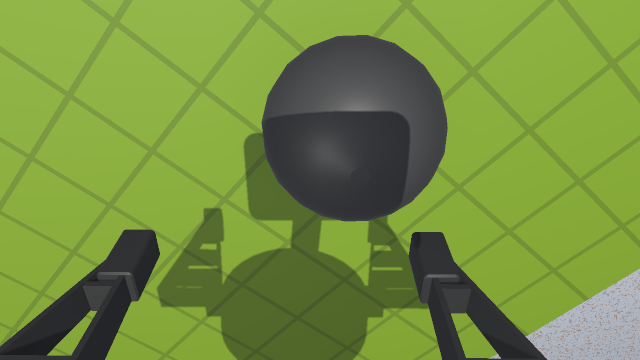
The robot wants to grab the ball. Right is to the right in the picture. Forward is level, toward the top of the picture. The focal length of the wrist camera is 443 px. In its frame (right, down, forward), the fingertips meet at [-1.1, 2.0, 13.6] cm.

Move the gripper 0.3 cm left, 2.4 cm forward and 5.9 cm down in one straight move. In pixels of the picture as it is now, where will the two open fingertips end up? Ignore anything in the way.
[186, 97] and [383, 99]

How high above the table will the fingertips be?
3.6 cm

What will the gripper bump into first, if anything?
The ball

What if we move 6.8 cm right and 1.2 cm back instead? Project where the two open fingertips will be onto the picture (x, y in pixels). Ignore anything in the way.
[376, 272] and [616, 274]

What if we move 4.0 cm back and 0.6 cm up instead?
[174, 346] and [400, 348]
